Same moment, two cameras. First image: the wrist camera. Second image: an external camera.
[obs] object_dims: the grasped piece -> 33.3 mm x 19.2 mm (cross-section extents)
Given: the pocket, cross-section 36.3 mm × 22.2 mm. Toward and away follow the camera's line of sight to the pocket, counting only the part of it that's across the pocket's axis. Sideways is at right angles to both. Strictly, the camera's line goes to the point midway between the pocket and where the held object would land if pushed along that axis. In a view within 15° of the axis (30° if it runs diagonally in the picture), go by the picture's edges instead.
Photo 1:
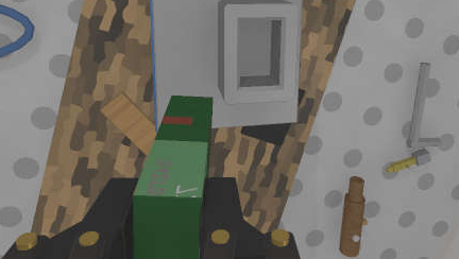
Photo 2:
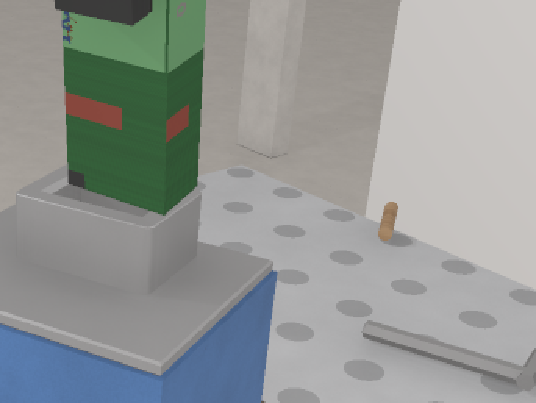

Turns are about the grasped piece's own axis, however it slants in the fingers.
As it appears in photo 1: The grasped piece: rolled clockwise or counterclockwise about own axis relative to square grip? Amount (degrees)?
clockwise, 3 deg
